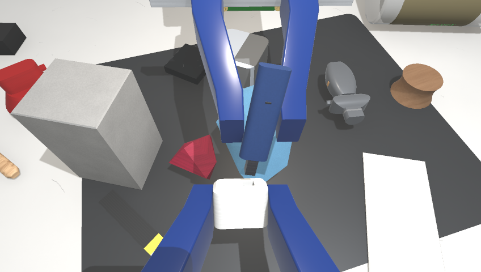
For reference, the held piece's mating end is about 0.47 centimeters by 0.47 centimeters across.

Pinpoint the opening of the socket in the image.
[248, 183]
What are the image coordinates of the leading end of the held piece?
[249, 172]
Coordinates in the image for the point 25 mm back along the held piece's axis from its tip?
[261, 125]
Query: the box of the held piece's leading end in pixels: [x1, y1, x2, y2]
[244, 168, 254, 176]
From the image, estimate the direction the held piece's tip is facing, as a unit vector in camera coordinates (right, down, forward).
[-0.18, 0.86, 0.49]
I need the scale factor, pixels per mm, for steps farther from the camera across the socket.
0.9
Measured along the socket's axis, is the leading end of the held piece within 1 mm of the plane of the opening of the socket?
no
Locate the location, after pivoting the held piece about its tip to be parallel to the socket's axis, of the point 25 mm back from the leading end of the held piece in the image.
[249, 119]
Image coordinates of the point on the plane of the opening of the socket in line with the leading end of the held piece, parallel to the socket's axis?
[249, 182]
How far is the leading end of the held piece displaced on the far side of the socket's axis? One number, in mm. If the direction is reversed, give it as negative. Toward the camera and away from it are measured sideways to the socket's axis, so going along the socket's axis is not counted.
0.5
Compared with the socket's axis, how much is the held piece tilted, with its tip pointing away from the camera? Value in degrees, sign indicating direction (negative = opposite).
15
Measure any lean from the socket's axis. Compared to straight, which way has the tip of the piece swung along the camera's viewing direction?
Away from the camera
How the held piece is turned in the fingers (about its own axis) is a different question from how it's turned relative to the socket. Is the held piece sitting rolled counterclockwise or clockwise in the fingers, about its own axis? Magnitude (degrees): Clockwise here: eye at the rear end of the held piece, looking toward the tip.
Hard to tell from this view: probably between 10° clockwise and 35° counterclockwise. I'd look again from closer, or from another side.
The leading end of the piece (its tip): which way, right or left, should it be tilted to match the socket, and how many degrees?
Right, 11°
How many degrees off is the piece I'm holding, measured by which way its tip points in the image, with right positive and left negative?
-11°
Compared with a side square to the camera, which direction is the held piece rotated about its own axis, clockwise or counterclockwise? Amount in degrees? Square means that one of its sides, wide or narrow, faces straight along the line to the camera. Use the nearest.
Can't tell exactly from this view: somewhere between 7° counterclockwise and 53° counterclockwise. A closer look or another angle would help.
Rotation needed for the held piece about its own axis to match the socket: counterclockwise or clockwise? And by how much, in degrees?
Hard to tell from this view: somewhere between 15° clockwise and 31° counterclockwise. I'd look again from closer, or from another side.
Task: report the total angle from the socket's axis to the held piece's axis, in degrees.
19
